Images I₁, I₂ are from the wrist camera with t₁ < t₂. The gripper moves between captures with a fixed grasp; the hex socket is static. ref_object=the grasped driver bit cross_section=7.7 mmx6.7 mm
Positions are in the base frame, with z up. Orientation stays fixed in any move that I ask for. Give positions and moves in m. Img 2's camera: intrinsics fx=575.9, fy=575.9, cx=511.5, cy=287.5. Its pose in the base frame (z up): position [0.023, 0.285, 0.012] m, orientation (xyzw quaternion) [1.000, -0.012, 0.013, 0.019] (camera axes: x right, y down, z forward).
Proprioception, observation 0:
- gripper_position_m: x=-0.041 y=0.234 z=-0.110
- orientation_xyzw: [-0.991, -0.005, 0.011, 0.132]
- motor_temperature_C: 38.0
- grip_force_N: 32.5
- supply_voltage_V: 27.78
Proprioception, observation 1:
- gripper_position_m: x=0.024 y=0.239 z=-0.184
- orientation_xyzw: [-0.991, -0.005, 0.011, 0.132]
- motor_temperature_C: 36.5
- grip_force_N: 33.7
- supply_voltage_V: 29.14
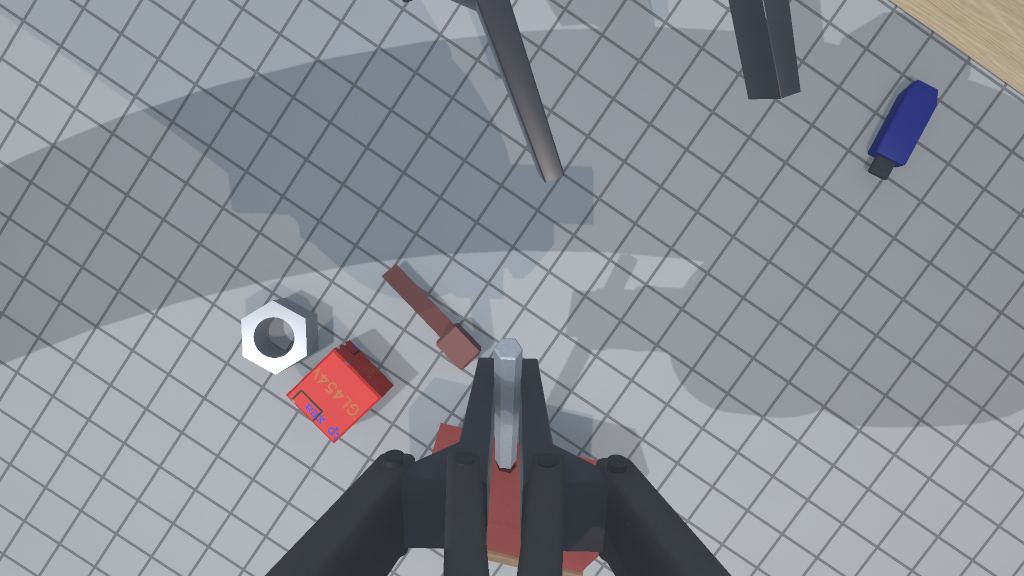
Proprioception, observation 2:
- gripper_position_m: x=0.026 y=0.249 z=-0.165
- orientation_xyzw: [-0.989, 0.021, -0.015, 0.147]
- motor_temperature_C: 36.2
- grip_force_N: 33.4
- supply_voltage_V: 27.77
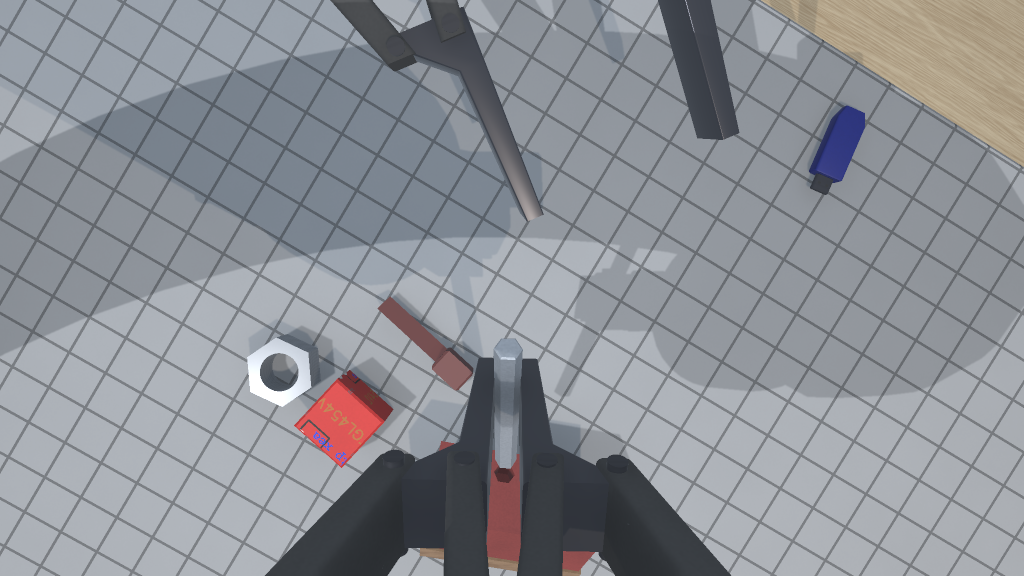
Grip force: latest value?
33.4 N
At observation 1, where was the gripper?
x=0.024 y=0.239 z=-0.184
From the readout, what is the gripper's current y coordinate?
0.249 m
